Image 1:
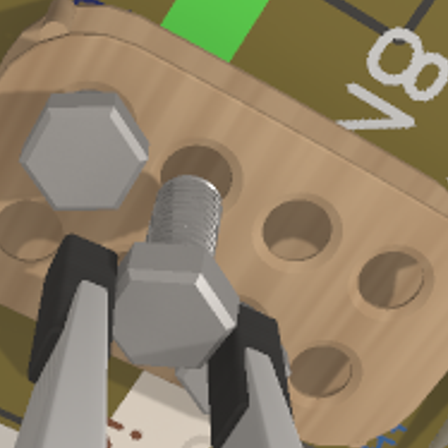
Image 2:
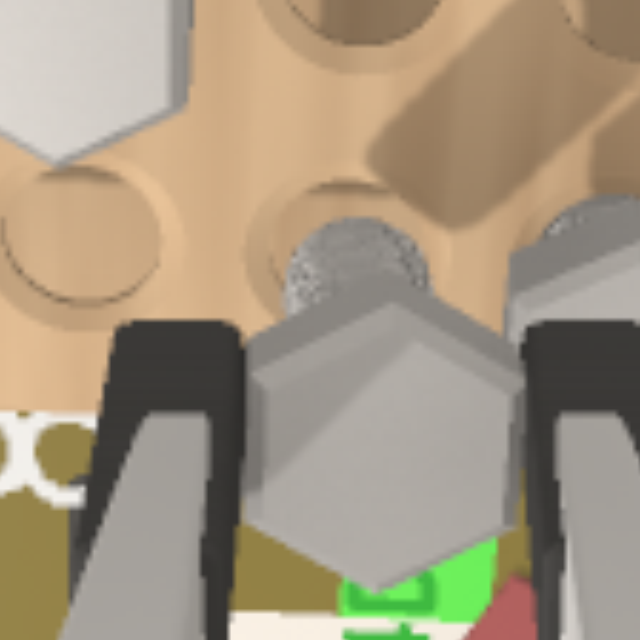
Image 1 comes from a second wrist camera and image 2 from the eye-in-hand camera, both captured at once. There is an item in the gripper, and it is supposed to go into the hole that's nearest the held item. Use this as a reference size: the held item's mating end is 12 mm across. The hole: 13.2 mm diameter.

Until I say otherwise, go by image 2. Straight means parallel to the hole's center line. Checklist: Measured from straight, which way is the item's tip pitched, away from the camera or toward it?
The tip is pitched 9° away from the camera.

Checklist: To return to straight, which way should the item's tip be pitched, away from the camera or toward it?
The tip should be pitched 9° toward the camera.

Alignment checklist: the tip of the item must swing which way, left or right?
right

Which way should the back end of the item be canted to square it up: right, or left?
It should be canted left.

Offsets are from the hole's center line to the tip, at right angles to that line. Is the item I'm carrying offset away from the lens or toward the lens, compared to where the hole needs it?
It's offset toward the lens.

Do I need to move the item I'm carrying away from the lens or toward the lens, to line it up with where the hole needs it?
I need to move it away from the lens.

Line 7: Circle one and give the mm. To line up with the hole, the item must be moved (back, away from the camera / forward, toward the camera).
Back, away from the camera, 1 mm

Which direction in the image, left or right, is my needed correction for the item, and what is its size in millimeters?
Left, 1 mm
